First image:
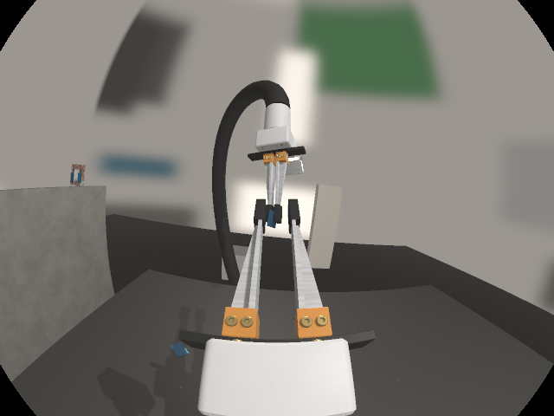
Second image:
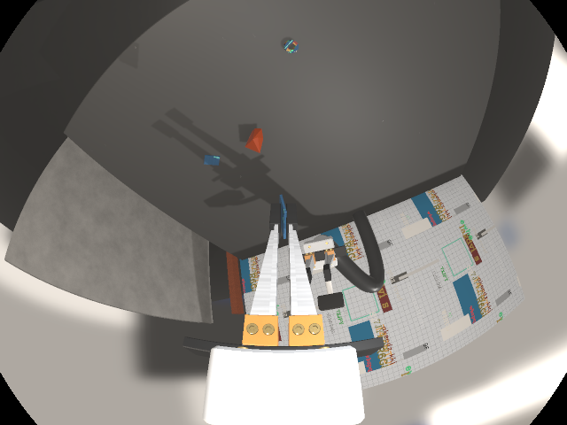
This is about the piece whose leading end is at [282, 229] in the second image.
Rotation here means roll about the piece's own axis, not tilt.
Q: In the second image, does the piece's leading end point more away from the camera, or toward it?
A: Away
